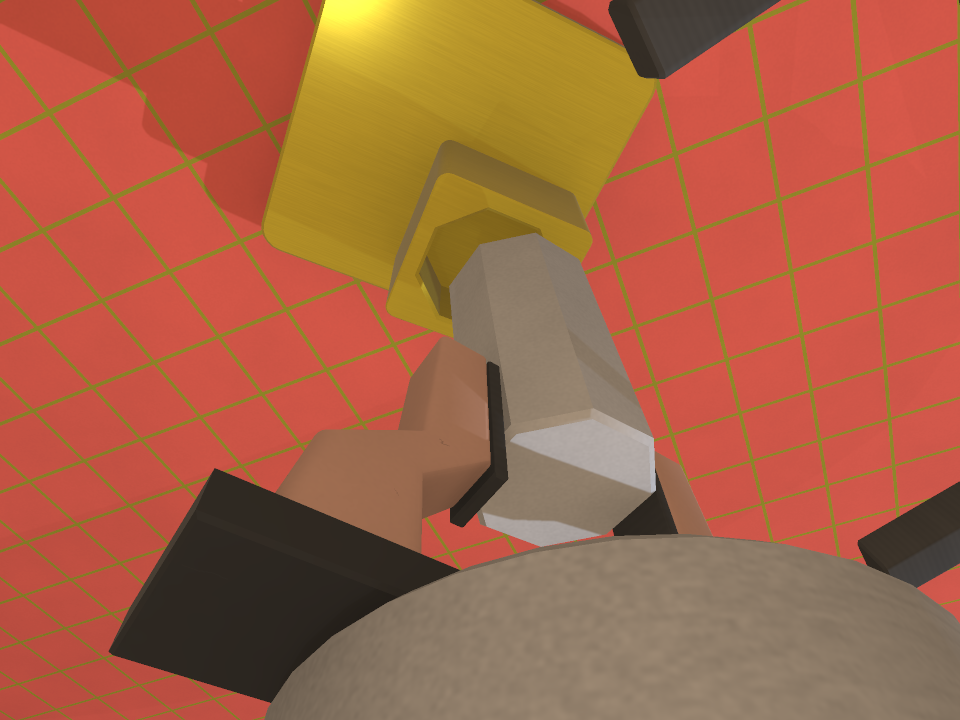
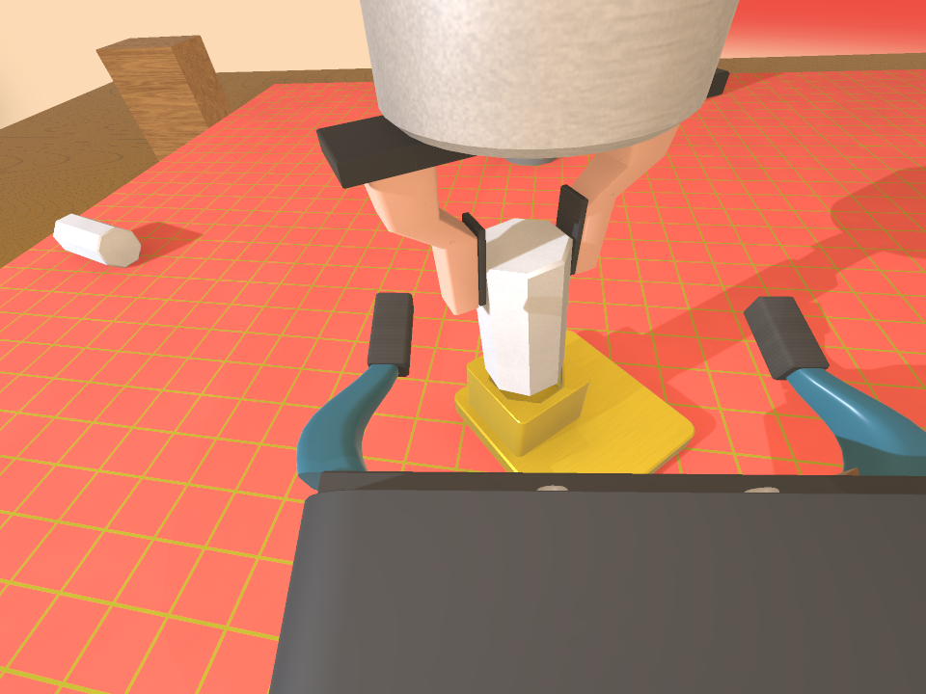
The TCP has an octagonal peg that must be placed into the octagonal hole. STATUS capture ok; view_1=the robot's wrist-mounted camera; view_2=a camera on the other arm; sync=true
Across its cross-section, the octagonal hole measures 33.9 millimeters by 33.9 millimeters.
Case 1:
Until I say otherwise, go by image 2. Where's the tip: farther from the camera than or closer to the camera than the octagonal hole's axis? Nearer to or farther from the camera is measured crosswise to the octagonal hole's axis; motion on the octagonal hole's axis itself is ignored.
closer

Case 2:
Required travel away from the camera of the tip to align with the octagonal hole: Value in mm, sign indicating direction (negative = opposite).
8

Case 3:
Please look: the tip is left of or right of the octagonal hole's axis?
left

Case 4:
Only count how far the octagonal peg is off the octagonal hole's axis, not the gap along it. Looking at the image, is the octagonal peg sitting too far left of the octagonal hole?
Yes

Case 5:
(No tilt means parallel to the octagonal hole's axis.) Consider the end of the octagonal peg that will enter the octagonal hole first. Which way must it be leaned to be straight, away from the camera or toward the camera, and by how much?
Toward the camera, 1.9°

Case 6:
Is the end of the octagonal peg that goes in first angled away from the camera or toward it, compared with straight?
away
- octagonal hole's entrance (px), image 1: [486, 275]
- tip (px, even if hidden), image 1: [517, 293]
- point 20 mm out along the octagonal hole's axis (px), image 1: [488, 312]
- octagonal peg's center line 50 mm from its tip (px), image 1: [549, 427]
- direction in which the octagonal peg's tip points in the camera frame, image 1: [-0.09, -0.60, 0.79]
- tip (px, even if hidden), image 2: [524, 365]
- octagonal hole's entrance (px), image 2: [527, 371]
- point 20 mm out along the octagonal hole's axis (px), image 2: [529, 343]
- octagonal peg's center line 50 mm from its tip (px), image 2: [521, 280]
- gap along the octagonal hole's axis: 13 mm
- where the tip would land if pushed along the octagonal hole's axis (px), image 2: [522, 383]
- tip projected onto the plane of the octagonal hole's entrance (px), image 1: [514, 271]
